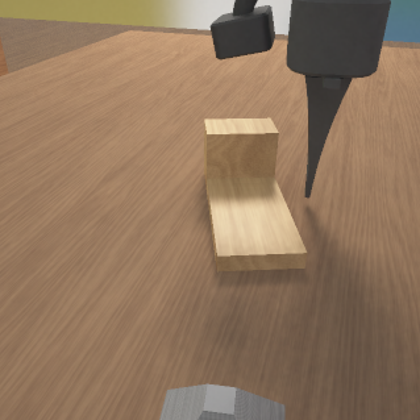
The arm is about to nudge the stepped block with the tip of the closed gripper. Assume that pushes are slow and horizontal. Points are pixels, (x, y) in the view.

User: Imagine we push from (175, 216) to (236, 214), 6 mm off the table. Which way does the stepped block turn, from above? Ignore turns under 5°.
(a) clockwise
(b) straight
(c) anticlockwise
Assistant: c
